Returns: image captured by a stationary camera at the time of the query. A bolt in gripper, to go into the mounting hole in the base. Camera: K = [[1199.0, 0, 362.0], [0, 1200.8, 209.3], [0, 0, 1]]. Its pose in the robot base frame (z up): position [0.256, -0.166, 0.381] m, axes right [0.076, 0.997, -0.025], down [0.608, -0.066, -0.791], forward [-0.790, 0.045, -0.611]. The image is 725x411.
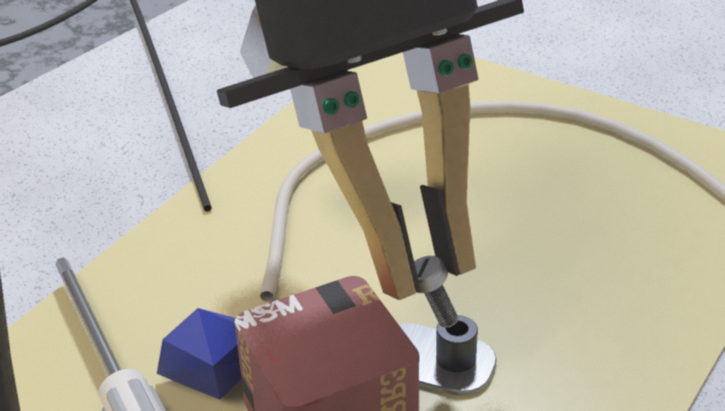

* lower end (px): (448, 320)
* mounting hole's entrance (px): (457, 328)
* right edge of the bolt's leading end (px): (458, 318)
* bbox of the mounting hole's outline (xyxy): [445, 320, 468, 336]
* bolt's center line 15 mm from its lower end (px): (435, 292)
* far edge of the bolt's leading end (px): (449, 314)
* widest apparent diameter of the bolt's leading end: 20 px
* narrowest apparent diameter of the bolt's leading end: 12 px
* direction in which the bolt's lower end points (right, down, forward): [0.38, 0.76, 0.52]
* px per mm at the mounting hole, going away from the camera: 1.8
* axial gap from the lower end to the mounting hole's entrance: 0.9 cm
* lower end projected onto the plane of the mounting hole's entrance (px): (448, 338)
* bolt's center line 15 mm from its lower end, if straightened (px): (449, 291)

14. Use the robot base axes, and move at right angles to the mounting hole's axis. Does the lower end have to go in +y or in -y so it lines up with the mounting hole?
+y

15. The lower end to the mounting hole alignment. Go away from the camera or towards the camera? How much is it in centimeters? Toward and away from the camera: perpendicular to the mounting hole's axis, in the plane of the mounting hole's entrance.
0.6 cm away

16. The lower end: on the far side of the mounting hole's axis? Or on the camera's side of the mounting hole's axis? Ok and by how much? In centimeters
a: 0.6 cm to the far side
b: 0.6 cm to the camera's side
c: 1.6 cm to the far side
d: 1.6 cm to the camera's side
b

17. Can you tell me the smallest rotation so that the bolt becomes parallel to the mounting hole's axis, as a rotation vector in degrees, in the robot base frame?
[-21, 5, 0]

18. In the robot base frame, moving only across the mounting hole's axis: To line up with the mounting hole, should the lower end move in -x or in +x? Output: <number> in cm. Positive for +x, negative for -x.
-0.5

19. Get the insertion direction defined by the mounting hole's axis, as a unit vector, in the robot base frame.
[0.00, 0.00, -1.00]

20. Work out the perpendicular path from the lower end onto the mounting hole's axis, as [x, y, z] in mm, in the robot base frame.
[-5.3, 4.1, 0.0]

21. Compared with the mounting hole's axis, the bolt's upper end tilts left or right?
left
